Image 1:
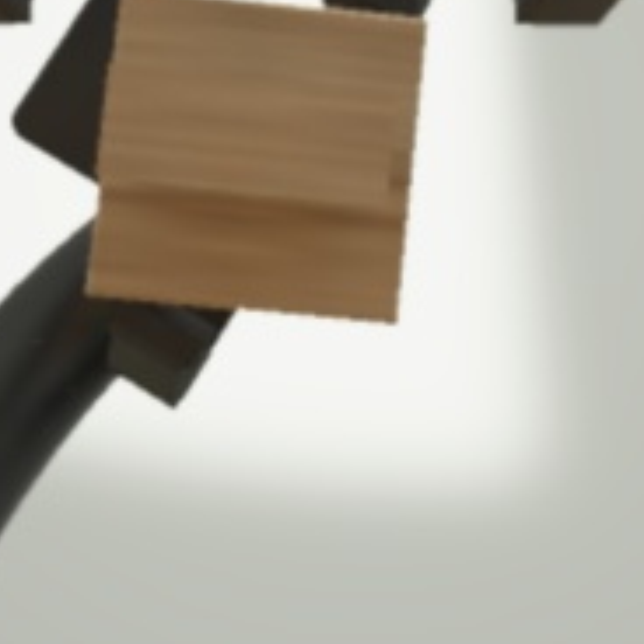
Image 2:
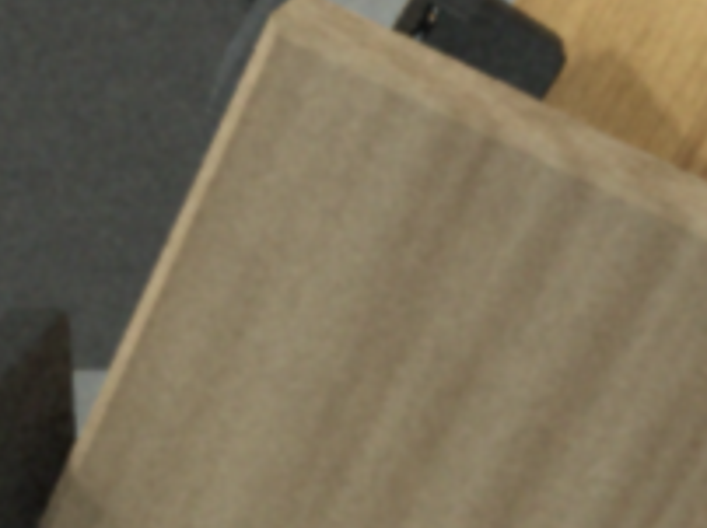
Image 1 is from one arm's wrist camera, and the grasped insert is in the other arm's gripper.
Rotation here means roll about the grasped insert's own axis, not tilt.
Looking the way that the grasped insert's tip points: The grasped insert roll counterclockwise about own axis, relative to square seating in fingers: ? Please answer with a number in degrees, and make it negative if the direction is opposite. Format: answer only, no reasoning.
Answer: -26

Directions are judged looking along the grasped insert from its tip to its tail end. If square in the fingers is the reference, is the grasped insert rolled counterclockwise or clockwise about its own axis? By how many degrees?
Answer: counterclockwise, 26 degrees
